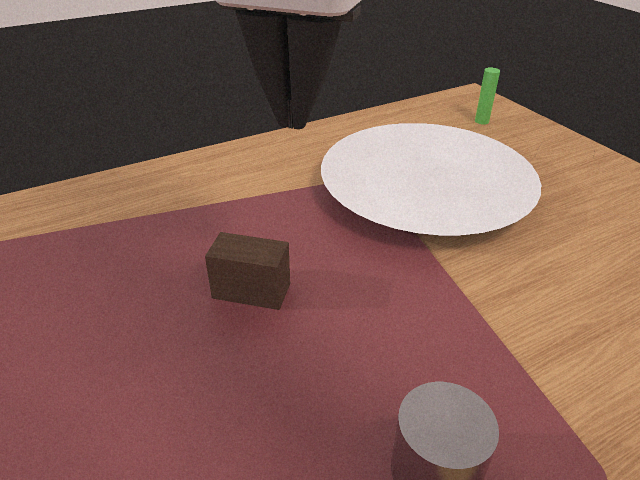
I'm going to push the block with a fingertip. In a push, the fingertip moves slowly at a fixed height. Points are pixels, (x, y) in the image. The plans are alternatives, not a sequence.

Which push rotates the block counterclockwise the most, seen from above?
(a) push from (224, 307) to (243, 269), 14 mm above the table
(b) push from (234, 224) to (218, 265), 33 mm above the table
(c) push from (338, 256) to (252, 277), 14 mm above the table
(b)

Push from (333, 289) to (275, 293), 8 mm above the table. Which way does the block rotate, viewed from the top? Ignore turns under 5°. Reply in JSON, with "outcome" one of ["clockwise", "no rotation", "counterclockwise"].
{"outcome": "clockwise"}

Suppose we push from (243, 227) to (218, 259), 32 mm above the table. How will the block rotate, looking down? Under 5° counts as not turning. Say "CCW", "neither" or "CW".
CCW

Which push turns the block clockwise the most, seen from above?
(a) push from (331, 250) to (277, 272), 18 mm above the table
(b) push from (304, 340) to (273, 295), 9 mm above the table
(a)
